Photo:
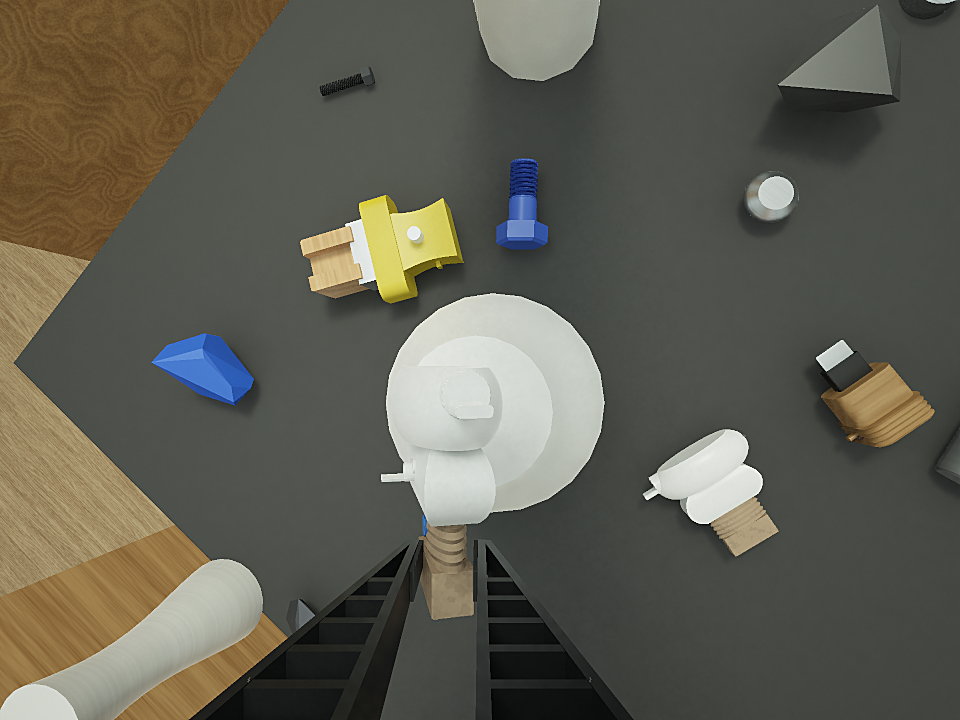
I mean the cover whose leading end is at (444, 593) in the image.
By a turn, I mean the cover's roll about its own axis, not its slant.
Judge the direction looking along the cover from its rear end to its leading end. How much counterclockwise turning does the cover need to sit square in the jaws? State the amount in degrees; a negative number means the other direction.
-13.3
